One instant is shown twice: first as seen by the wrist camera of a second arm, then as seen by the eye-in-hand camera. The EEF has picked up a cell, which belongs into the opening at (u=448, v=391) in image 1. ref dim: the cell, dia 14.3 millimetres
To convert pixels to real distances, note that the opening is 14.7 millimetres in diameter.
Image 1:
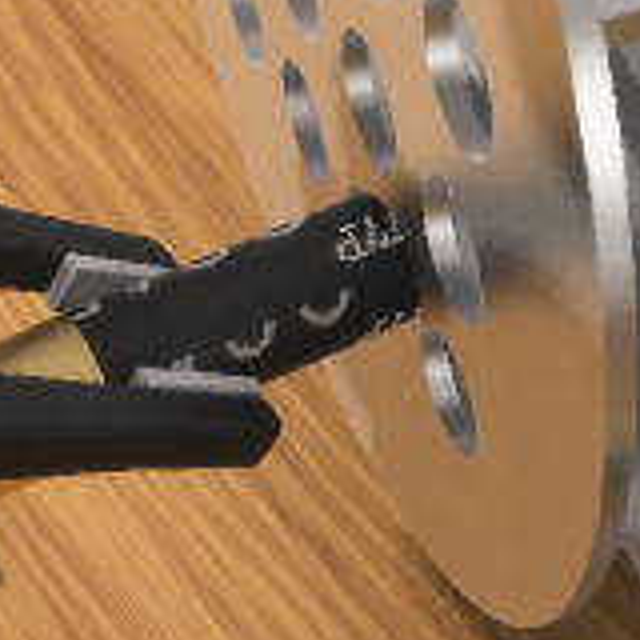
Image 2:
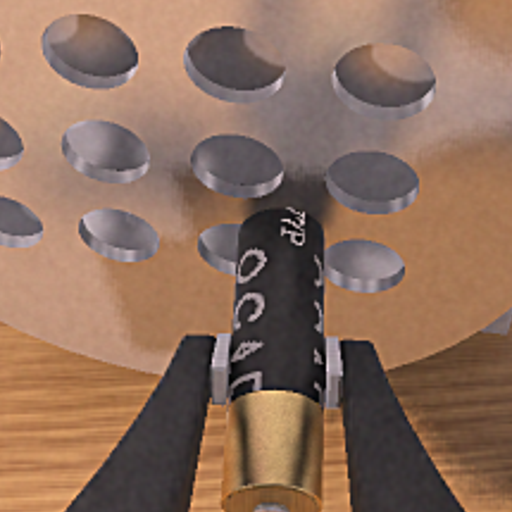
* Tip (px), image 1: [390, 256]
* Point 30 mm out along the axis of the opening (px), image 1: [183, 481]
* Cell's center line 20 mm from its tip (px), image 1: [222, 326]
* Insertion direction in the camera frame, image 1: [0.92, -0.34, 0.17]
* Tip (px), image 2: [281, 234]
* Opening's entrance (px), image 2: [362, 266]
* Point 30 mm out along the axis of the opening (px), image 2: [341, 419]
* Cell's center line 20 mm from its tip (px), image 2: [278, 333]
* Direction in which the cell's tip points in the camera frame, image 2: [0.05, -0.80, 0.60]
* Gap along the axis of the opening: 1 mm
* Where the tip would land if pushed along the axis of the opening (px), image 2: [282, 230]
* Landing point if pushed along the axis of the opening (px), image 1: [398, 253]

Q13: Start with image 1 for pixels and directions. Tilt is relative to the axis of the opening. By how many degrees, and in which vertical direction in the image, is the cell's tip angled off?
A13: 5° up

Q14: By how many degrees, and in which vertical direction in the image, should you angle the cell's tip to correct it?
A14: 5° down

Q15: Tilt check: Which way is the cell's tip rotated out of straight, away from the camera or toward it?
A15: The tip is rotated 5° away from the camera.

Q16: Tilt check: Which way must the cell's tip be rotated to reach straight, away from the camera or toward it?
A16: The tip must be rotated 5° toward the camera.

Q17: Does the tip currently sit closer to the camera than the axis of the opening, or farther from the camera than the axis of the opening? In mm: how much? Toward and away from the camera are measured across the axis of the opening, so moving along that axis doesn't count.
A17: 3 mm farther

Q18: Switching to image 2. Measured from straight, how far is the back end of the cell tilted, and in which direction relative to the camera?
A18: 2°, toward the camera
